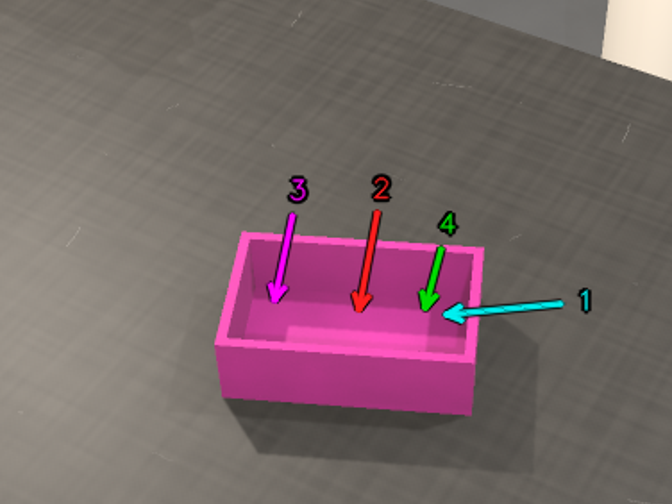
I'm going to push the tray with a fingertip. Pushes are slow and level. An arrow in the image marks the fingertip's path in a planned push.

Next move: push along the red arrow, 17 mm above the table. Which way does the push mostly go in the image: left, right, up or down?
down

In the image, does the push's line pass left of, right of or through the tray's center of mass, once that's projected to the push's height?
Through it

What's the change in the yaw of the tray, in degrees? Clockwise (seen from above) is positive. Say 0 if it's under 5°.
0
